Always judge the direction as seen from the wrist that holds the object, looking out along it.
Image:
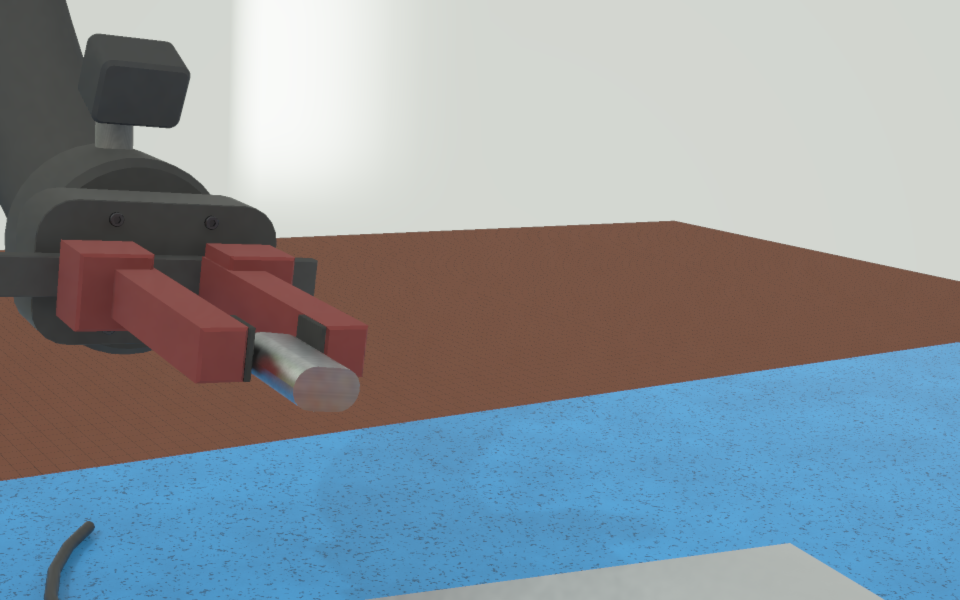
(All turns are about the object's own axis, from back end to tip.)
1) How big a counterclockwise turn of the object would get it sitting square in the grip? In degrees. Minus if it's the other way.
-5.4
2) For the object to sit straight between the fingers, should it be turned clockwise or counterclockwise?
Clockwise
